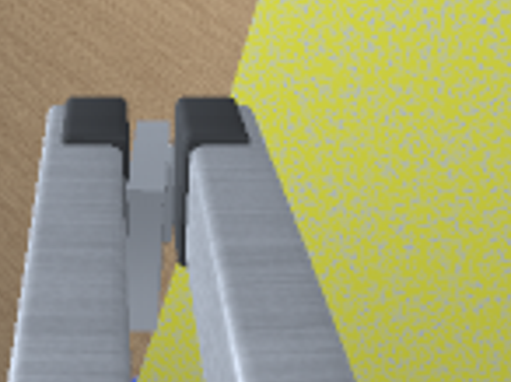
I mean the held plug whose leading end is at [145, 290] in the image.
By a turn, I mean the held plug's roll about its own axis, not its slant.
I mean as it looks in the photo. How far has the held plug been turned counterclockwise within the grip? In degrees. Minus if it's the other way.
-6
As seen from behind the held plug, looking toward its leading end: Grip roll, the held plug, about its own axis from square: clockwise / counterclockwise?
Clockwise
